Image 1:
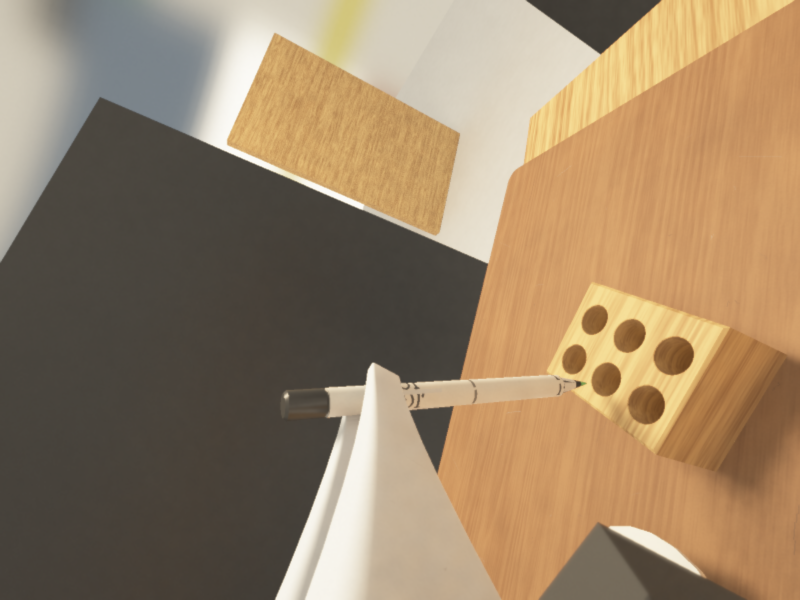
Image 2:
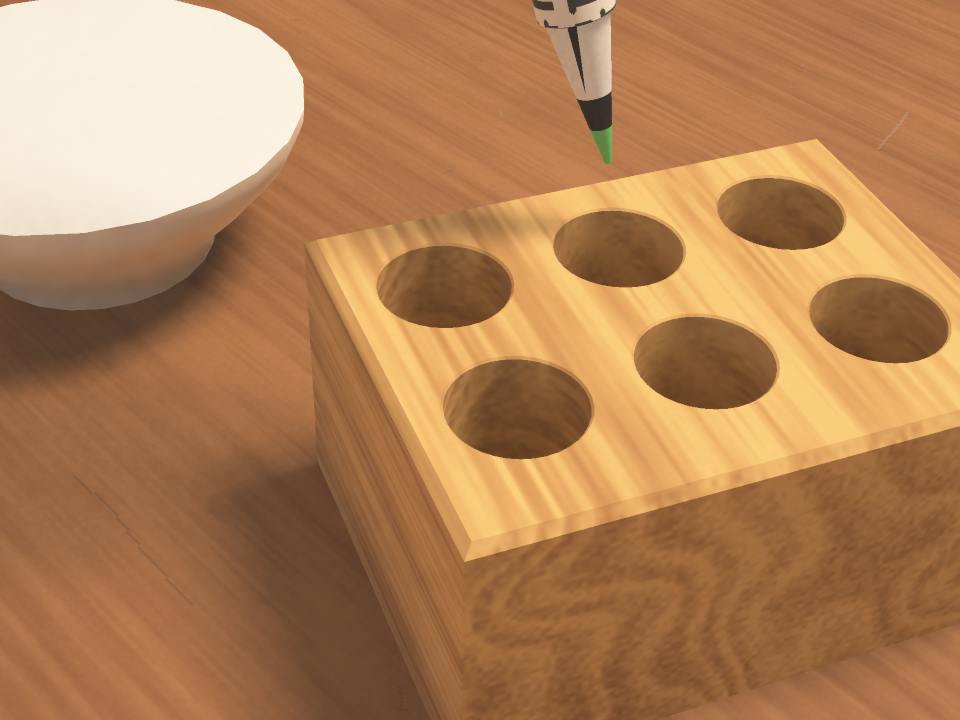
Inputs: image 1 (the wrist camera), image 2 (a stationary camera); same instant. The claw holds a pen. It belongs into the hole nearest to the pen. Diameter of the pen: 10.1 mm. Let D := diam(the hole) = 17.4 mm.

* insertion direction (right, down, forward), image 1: [0.89, 0.32, 0.33]
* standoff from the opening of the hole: 10.0 mm
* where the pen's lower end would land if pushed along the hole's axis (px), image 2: [602, 224]
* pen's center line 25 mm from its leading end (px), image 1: [550, 386]
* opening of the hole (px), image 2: [618, 246]
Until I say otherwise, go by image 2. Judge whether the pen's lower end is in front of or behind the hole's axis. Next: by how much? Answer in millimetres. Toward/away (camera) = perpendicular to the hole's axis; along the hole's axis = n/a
4.7 mm behind
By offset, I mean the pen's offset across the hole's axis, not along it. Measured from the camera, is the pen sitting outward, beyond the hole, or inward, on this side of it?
Outward
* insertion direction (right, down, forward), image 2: [-0.03, 0.76, 0.65]
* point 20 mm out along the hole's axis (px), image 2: [632, 116]
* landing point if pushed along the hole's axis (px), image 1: [600, 388]
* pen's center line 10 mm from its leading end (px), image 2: [593, 92]
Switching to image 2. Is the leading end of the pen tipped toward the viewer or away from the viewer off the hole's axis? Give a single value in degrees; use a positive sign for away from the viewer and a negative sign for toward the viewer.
-7
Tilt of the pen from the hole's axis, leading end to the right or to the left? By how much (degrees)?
16° right
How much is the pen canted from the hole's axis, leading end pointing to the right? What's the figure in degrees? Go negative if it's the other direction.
+16
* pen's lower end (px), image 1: [586, 383]
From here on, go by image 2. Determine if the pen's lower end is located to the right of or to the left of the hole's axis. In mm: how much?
2.4 mm left
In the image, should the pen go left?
No
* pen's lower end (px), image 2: [608, 162]
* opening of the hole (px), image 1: [605, 379]
